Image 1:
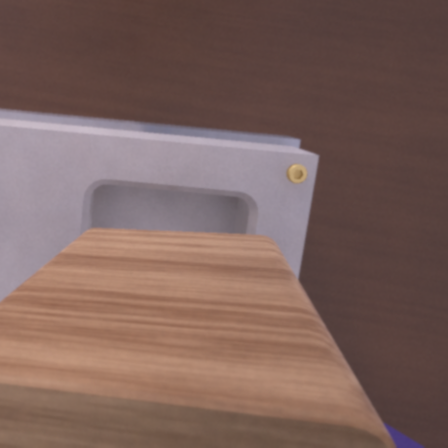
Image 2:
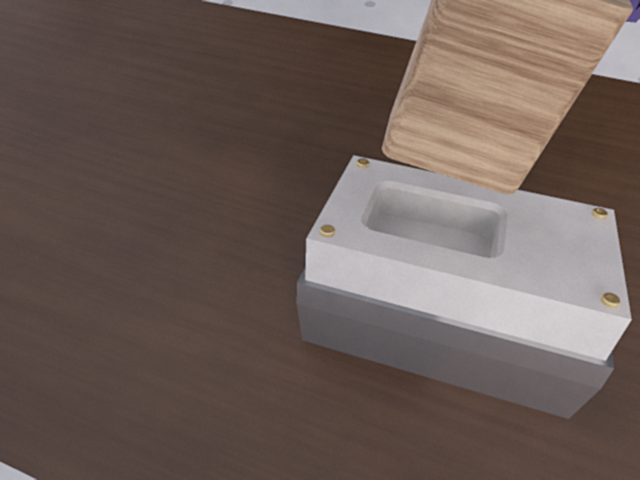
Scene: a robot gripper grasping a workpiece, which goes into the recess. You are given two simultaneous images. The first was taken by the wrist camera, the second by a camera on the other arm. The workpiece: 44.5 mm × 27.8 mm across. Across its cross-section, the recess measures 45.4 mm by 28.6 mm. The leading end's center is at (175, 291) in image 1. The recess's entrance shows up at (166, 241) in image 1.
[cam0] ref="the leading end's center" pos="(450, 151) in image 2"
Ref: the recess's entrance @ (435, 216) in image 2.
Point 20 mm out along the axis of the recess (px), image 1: (174, 270)
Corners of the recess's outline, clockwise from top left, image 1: (91, 184), (253, 199), (239, 295), (83, 280)
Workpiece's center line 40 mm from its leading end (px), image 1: (151, 402)
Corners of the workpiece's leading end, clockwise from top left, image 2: (392, 111), (512, 148), (514, 197), (381, 155)
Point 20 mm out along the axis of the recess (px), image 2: (446, 168)
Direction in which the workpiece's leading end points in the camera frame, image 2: [-0.20, 0.66, 0.72]
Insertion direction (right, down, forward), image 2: [-0.04, 0.77, 0.64]
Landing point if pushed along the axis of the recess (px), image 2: (436, 211)
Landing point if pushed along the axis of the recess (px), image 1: (165, 250)
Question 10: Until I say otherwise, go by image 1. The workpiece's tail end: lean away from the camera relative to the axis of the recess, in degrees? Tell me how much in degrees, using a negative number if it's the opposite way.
-8
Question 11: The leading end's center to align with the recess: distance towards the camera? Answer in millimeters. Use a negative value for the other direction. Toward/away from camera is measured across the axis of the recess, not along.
+2.6
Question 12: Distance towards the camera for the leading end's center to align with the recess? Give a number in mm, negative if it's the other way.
+2.6
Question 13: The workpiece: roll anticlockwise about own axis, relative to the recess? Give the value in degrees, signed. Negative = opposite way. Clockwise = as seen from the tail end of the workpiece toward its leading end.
+6
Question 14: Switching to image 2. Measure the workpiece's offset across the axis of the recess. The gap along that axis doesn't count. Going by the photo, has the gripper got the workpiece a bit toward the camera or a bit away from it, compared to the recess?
A bit away from the camera, 2.7 mm.
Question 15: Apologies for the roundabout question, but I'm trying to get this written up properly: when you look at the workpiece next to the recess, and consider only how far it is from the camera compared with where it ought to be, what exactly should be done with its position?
Move it closer to the camera
